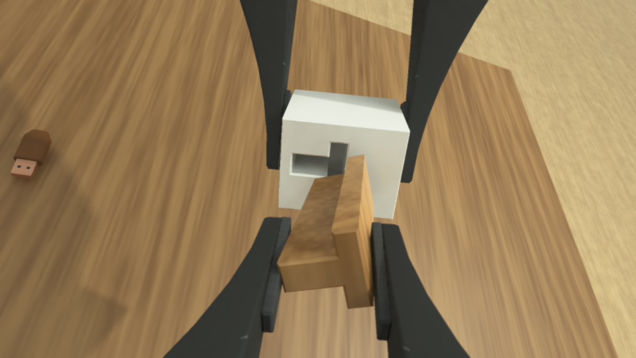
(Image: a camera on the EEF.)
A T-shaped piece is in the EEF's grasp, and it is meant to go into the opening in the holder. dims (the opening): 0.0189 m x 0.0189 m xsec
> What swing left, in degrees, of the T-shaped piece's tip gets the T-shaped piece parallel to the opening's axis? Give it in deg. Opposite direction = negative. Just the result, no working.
4
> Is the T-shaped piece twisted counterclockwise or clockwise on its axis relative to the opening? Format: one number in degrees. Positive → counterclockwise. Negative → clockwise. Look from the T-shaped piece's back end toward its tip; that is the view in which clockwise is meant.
17
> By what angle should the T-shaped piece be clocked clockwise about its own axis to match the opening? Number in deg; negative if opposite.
17
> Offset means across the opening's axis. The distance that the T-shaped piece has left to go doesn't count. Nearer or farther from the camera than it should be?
farther
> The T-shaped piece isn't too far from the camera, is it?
Yes, it is.
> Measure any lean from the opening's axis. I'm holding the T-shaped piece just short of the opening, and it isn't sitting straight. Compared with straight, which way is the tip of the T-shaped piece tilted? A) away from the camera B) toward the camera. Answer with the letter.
A
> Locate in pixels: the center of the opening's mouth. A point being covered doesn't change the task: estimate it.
(318,166)
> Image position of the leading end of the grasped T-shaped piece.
(342,183)
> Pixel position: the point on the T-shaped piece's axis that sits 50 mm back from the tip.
(328,248)
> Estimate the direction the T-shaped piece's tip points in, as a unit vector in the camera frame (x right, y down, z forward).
[0.13, -0.30, 0.95]
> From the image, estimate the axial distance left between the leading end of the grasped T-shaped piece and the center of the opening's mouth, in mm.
3.2 mm
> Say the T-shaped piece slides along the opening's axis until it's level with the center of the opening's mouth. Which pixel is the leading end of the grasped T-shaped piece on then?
(342,179)
